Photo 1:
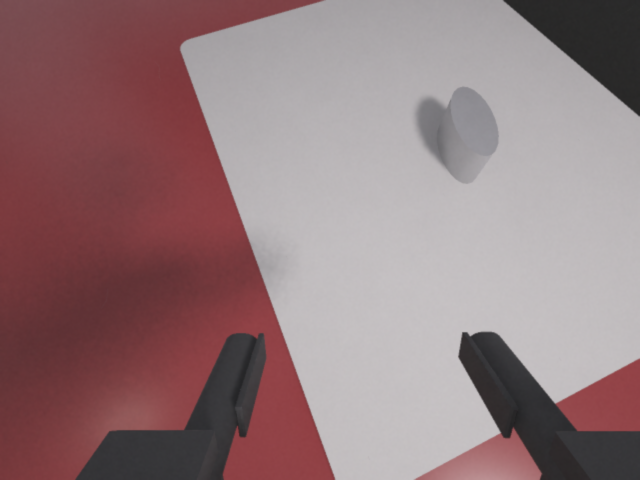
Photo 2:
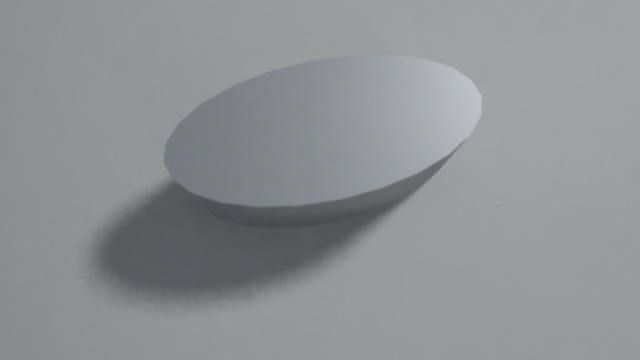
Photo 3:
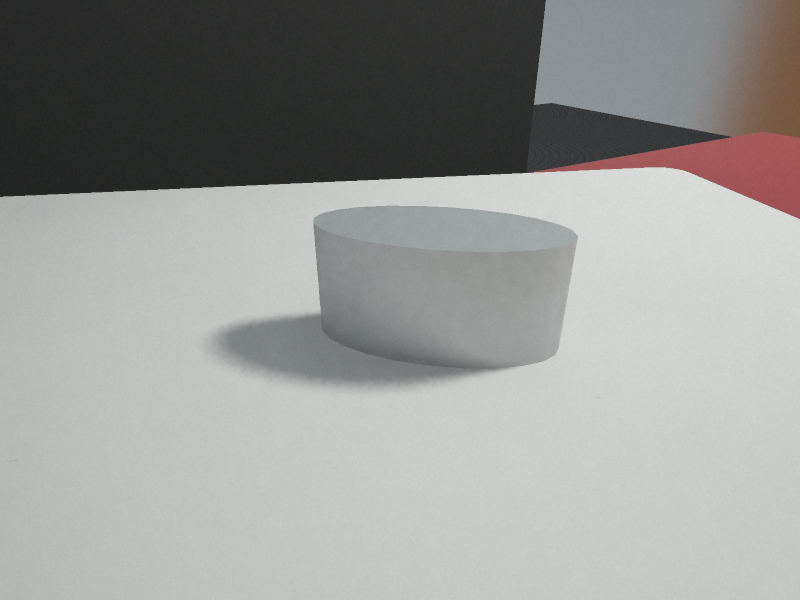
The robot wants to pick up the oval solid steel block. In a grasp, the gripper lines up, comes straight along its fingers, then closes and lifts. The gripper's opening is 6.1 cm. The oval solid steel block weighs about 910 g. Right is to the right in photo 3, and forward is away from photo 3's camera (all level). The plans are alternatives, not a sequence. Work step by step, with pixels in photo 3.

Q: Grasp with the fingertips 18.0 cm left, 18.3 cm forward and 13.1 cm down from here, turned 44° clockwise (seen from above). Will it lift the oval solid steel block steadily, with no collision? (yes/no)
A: Open fingertips: [353, 267] and [497, 230]
Their height above the table: 3.3 cm
Way in: a finger hits the oval solid steel block at [531, 218].
Answer: no

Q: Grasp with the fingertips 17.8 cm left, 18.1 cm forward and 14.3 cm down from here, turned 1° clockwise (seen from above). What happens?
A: Open fingertips: [416, 323] and [452, 248]
Their height above the table: 2.1 cm
Way in: clear.
The fingers overlap it by 3.6 cm from their tips.
Width at the pads: 3.9 cm
Once gripped, the pads press on it head-on.
Weight: about 910 g
Center of mass: [438, 283]
The pads can hold that.
Answer: It's held firmly, and lifts cleanly.

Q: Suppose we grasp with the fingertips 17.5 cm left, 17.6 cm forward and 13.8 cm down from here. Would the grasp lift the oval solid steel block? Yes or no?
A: Open fingertips: [430, 316] and [459, 240]
Their height above the table: 2.6 cm
Way in: clear.
The fingers overlap it by 2.8 cm from their tips.
Width at the pads: 3.9 cm
Once gripped, the pads press on it head-on.
Weight: about 910 g
Center of mass: [438, 283]
The pads can hold that.
Answer: Yes
